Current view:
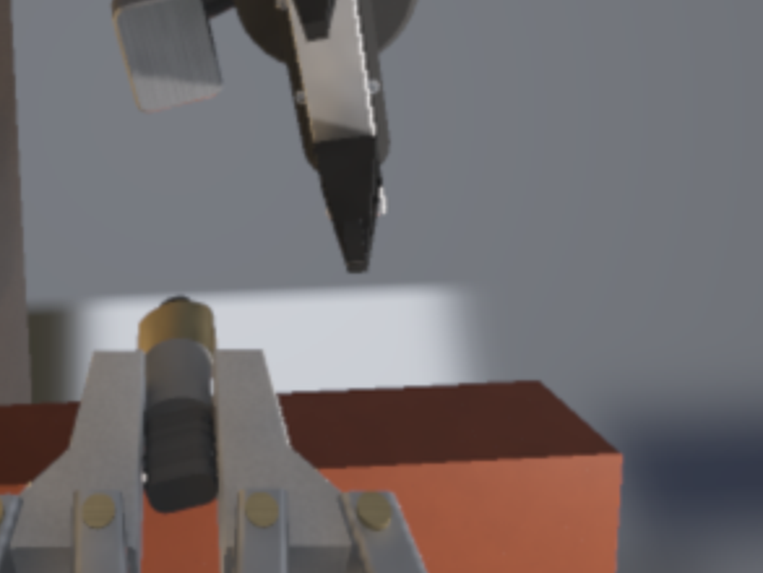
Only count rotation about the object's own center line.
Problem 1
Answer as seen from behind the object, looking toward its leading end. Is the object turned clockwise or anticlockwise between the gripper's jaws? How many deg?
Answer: Anticlockwise, 16 deg
